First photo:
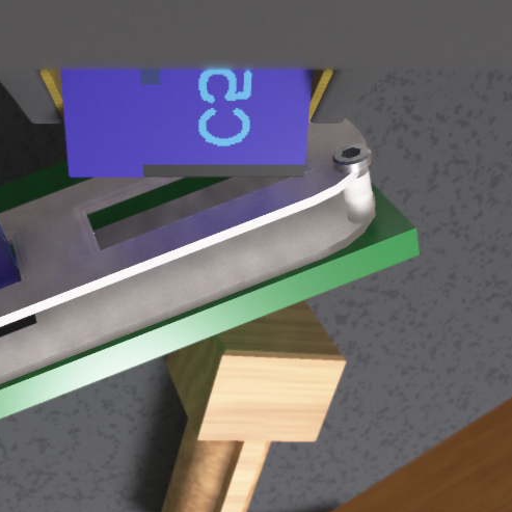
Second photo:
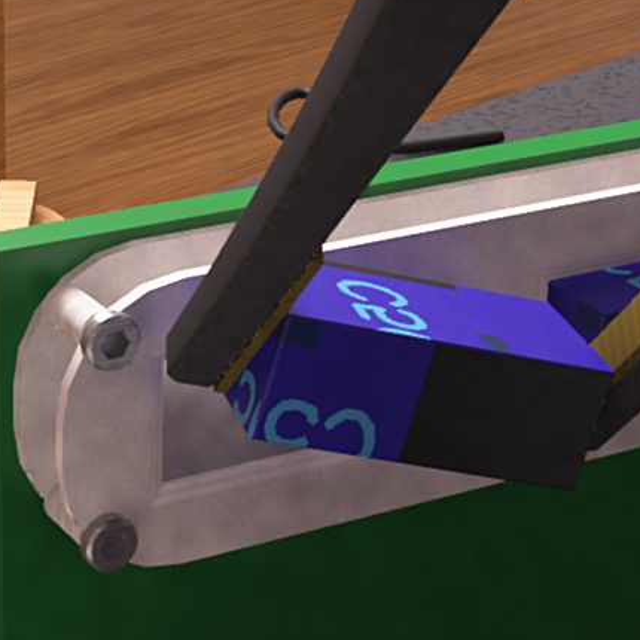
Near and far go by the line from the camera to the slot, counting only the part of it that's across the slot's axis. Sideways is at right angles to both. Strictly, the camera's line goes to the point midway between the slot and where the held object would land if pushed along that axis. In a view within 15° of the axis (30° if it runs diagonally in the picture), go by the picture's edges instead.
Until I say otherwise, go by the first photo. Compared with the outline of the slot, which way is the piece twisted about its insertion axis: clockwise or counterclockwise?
It's twisted clockwise.
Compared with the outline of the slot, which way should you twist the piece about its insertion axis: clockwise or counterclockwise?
Twist it counterclockwise.
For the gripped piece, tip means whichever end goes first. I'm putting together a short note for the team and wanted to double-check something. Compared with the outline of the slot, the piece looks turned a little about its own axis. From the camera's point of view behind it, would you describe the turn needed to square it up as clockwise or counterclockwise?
Counterclockwise
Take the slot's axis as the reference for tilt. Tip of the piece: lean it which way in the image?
Right
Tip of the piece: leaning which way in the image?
Left
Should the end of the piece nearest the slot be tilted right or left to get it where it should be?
right
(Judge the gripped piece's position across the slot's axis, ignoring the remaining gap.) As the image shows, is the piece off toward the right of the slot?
Yes
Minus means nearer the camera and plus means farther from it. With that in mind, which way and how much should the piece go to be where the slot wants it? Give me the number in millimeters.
+12.4 mm
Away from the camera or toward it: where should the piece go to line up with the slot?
Away from it
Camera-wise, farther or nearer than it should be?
Nearer
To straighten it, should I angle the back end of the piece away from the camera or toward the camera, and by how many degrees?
Toward the camera, 3 degrees
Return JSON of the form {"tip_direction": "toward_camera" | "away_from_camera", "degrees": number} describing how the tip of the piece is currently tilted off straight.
{"tip_direction": "toward_camera", "degrees": 3}
